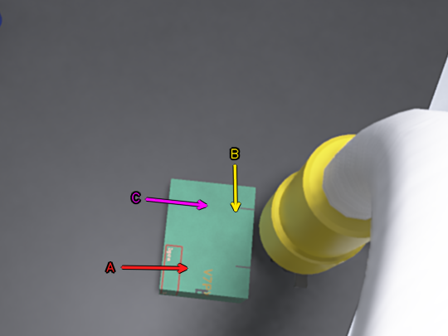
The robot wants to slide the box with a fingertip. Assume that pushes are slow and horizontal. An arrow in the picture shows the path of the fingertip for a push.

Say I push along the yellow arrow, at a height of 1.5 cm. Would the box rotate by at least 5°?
Yes.

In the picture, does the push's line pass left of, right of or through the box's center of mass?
Right of it

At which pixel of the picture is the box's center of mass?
[206, 242]
